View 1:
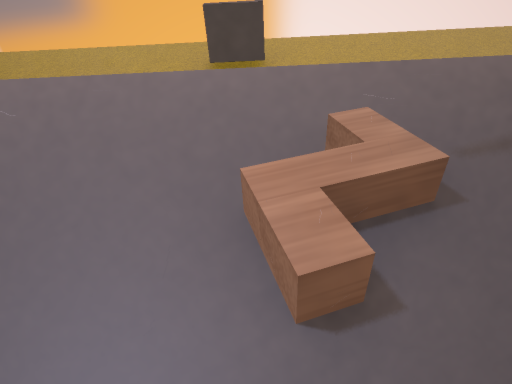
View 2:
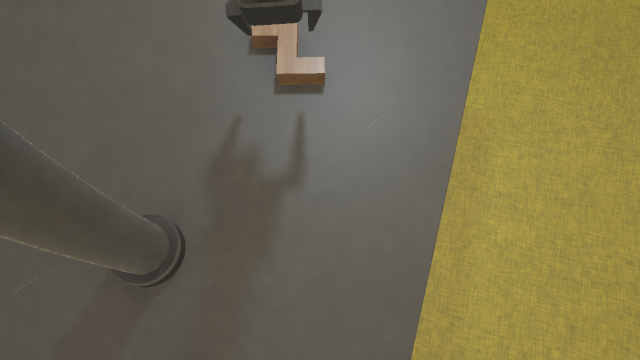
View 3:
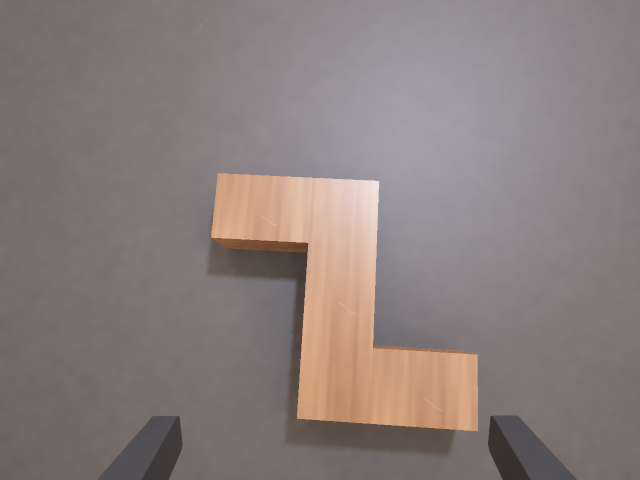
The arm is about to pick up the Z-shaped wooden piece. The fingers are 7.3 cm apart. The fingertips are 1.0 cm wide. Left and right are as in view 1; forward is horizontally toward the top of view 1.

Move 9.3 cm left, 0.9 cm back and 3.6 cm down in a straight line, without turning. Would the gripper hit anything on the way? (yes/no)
no
